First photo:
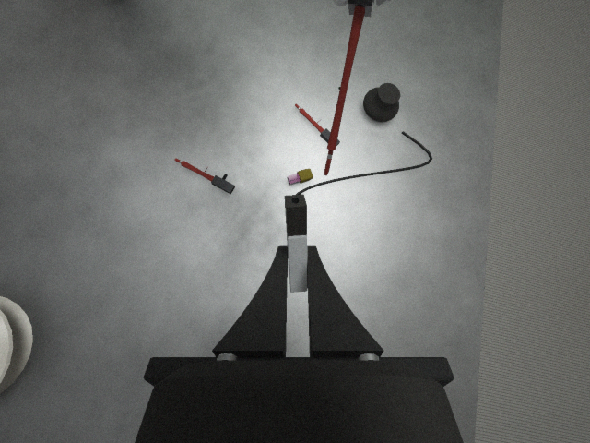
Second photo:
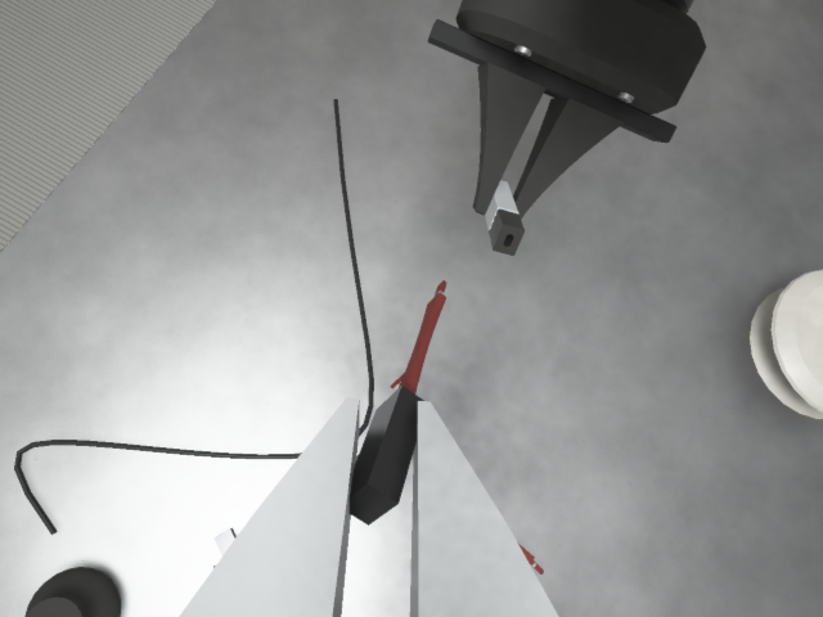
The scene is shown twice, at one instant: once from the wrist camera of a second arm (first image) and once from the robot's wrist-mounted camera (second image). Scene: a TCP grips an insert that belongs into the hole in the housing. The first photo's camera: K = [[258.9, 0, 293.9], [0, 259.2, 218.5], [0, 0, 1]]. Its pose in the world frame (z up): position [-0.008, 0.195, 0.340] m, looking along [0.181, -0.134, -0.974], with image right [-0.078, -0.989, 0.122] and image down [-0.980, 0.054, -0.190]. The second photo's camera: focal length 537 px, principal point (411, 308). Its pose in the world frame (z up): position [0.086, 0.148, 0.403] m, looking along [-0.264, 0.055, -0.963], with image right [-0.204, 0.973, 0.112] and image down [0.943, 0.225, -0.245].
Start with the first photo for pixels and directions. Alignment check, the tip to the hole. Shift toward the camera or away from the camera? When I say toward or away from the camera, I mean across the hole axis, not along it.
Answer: Toward

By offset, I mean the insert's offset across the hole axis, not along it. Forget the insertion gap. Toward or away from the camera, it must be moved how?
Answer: Toward the camera

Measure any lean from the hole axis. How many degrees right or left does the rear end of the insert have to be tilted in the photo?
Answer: 9.8° left.

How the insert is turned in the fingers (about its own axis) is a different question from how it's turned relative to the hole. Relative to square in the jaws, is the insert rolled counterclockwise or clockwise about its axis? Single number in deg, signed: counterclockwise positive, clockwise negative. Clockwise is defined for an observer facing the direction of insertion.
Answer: -30.9

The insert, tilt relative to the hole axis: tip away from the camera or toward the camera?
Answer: Toward

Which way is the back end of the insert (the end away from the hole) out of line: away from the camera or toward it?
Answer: Away from the camera

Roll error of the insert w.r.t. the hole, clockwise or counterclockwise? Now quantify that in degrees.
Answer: Clockwise, 19.2 degrees

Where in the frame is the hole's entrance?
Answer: (295, 200)

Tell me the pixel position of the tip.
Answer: (326, 174)

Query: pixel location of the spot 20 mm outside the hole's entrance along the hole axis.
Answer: (293, 145)

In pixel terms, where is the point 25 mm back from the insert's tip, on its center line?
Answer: (338, 113)

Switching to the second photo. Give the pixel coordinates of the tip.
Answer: (442, 283)

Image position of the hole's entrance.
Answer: (508, 240)

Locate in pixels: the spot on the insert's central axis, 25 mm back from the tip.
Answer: (427, 327)

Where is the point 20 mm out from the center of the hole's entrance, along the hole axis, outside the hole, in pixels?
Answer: (517, 272)

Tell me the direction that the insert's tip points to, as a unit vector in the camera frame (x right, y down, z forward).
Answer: [0.22, -0.56, 0.80]

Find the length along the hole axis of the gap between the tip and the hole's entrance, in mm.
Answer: 1 mm

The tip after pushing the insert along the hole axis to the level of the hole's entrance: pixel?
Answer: (442, 281)

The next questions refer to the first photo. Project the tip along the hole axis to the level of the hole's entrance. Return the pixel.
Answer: (325, 176)
